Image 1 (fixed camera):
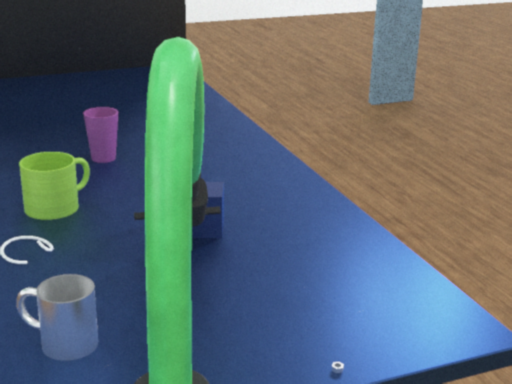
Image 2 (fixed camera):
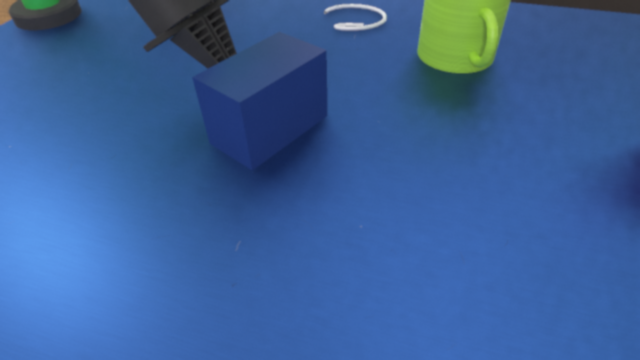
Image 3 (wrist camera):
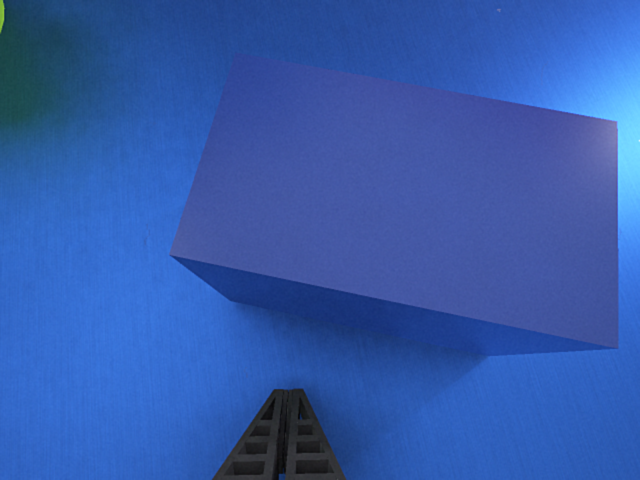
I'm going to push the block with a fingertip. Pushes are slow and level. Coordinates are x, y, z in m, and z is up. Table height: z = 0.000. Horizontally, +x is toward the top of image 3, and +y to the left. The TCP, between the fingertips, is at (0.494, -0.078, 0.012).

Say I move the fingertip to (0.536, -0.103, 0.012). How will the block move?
It slides along with almost no turn.

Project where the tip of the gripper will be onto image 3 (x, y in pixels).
(355, 278)

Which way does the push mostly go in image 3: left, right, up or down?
up

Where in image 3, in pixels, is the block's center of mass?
(383, 229)

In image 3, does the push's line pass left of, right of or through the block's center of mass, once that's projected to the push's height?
Through it
